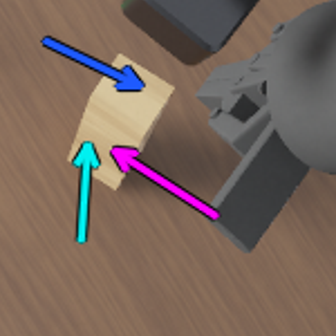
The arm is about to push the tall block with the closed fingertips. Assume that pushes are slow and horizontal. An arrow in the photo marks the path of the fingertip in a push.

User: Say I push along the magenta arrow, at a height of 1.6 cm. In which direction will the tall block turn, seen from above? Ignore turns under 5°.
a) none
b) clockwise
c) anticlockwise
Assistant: a

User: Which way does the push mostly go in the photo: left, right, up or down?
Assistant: left
